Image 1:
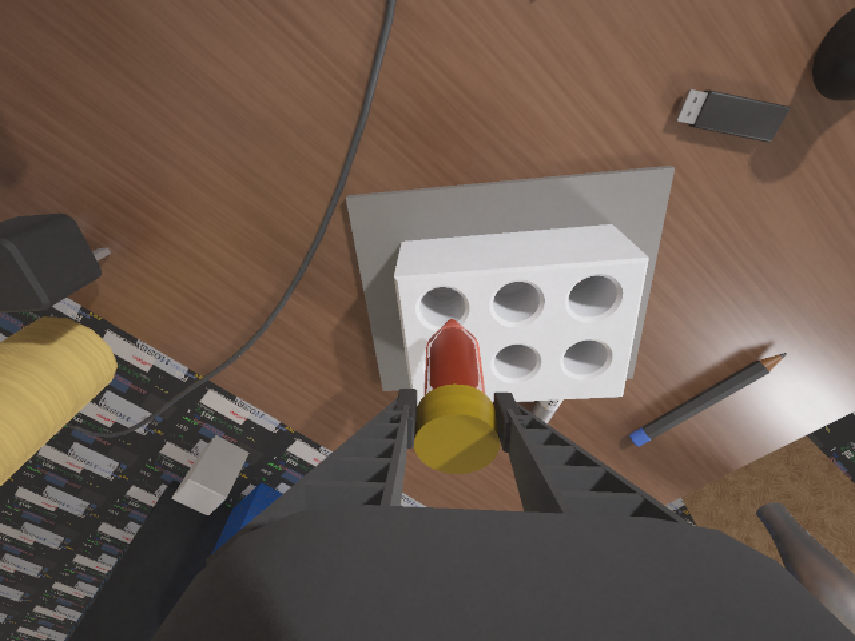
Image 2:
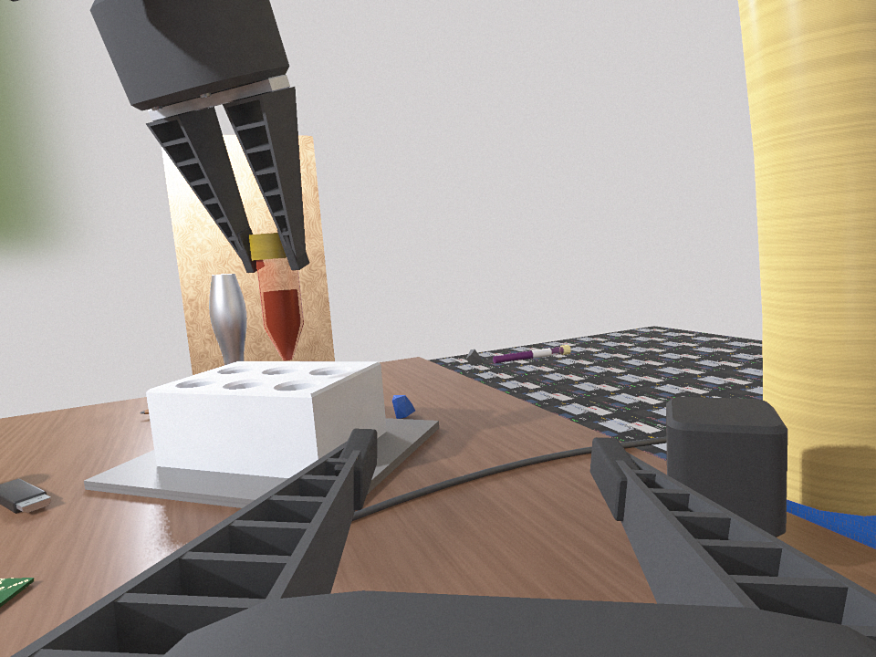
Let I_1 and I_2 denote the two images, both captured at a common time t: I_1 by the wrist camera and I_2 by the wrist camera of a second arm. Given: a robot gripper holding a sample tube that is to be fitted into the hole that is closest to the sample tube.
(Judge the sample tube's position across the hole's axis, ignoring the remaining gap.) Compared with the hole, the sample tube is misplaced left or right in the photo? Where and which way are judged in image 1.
Right
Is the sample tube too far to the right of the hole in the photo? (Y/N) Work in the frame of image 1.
Y
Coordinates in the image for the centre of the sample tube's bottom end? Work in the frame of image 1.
x=451, y=324
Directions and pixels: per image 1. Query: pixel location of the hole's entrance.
x=442, y=309
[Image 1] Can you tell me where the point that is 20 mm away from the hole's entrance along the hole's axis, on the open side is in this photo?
x=442, y=330
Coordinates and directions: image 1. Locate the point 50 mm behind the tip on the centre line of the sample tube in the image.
x=454, y=395
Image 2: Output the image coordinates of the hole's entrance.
x=297, y=384
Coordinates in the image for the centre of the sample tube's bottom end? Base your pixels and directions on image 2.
x=287, y=359
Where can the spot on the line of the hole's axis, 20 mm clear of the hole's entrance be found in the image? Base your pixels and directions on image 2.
x=293, y=351
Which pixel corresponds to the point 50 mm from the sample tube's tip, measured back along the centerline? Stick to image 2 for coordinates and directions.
x=278, y=275
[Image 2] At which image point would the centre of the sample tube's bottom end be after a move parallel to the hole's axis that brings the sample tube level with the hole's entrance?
x=290, y=384
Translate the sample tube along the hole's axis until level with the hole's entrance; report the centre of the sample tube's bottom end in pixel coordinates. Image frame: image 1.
x=450, y=308
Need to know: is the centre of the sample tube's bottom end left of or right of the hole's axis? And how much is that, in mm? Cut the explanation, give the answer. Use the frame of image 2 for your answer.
left, 3.7 mm
